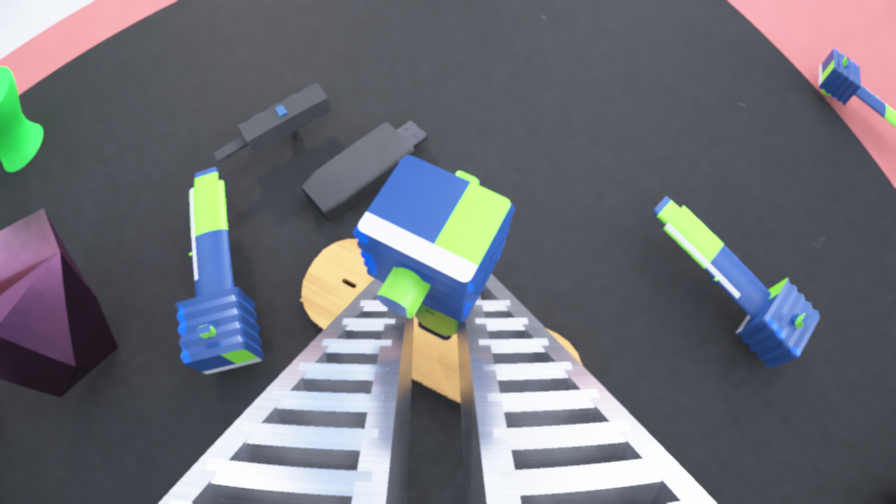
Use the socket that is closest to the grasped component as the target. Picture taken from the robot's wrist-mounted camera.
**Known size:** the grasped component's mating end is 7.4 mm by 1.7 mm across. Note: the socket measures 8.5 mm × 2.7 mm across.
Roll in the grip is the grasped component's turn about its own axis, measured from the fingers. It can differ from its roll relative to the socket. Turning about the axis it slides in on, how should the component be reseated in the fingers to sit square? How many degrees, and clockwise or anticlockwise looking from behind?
28 degrees anticlockwise

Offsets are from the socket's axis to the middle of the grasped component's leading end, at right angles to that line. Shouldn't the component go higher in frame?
Yes
